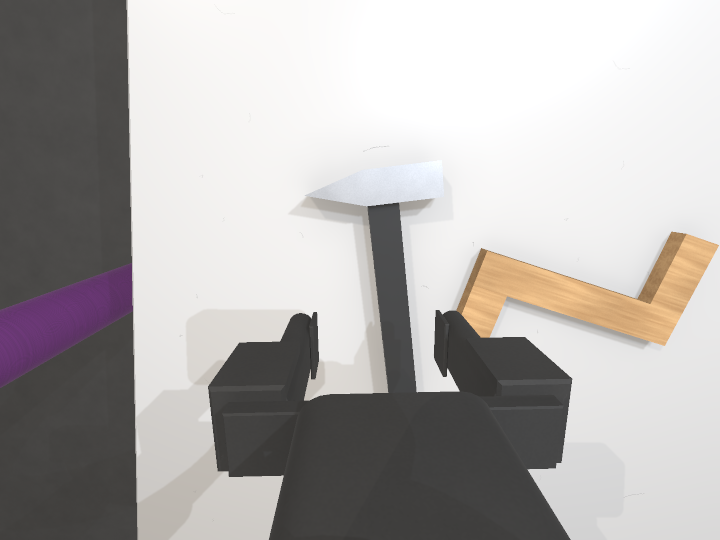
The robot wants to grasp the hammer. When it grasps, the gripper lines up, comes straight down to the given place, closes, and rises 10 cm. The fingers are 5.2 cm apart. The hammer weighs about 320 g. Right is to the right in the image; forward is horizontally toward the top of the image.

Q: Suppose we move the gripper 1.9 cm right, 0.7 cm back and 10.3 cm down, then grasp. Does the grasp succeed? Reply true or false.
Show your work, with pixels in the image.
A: Open fingertips: (358, 287) and (429, 286)
Their height above the table: 0.8 cm
Way in: clear.
The fingers overlap it by 0.9 cm from their tips.
Width at the pads: 2.3 cm
Once gripped, the pads press on it head-on.
Weight: about 320 g
Center of mass: (386, 198), 6.3 cm horizontally from the middle of where it's gripped
The pads can hold that.
Answer: true

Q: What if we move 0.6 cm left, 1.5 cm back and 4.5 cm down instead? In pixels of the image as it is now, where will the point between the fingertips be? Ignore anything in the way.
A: (359, 328)

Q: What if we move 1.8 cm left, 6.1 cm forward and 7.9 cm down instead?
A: (340, 192)

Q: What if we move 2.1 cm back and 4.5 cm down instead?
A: (371, 338)

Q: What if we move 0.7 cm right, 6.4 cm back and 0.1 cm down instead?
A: (388, 456)
